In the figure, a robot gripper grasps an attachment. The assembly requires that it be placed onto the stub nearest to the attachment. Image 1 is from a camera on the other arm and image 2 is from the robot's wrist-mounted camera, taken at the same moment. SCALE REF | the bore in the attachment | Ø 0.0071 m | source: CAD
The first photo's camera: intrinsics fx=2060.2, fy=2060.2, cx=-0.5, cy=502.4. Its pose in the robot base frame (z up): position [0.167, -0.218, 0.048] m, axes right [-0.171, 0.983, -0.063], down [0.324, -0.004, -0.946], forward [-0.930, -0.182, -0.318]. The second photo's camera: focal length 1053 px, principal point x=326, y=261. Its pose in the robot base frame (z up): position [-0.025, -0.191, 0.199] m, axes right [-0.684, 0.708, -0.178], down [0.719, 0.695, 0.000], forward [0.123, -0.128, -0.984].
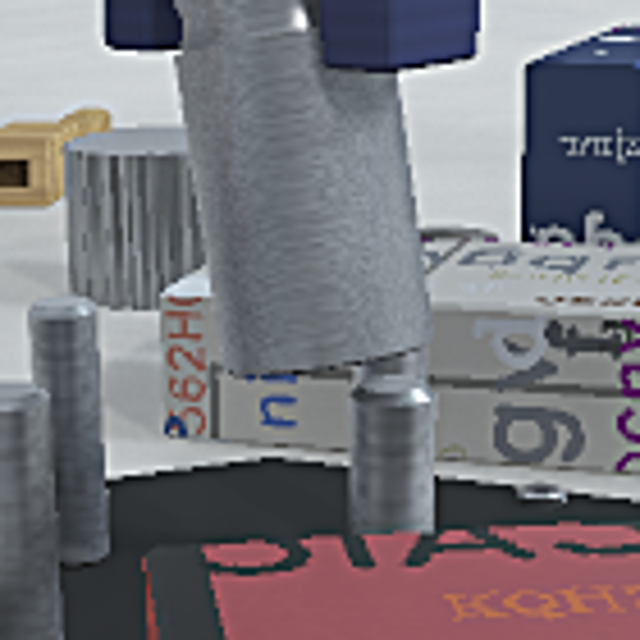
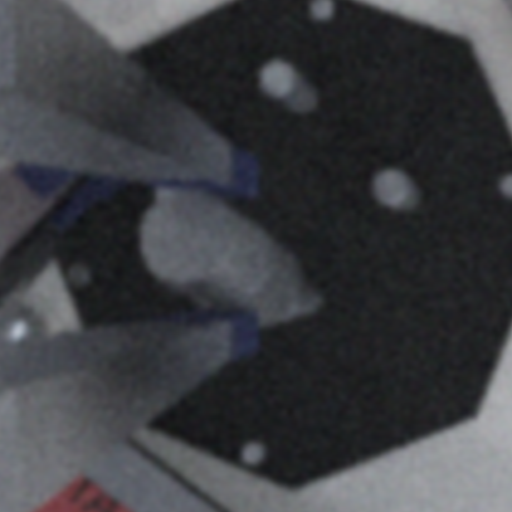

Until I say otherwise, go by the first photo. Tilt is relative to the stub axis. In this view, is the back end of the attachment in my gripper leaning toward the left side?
Yes
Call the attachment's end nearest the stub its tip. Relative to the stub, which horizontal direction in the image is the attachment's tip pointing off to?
Right
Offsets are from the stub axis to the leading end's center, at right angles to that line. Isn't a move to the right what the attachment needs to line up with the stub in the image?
Yes
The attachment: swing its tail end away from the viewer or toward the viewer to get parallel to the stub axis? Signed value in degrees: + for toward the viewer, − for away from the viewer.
+7
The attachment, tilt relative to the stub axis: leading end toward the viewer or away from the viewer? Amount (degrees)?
Toward, 7 degrees
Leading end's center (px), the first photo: x=328, y=356
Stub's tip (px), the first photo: x=391, y=384
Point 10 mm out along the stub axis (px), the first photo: x=391, y=256
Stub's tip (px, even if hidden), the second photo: x=280, y=302
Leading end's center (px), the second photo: x=260, y=284
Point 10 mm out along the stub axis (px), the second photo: x=267, y=304
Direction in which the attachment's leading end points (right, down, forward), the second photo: [0.19, 0.18, 0.97]
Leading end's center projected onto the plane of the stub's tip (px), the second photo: x=262, y=284
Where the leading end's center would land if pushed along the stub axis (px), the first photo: x=328, y=384
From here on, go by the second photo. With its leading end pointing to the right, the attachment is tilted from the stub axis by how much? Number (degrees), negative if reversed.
+1
